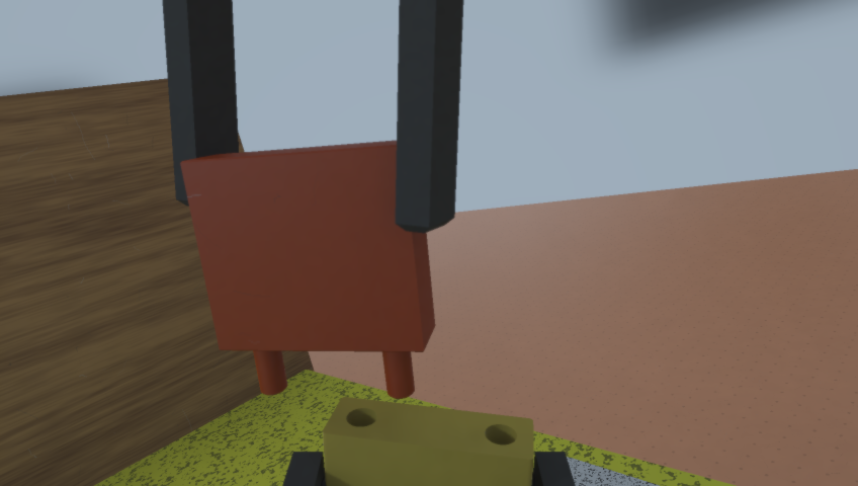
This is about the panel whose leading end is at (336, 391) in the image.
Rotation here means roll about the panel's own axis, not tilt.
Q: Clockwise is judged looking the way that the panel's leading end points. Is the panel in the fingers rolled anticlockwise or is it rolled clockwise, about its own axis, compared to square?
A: Anticlockwise

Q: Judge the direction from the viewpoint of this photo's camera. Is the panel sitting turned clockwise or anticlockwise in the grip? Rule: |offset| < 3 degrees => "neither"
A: Anticlockwise
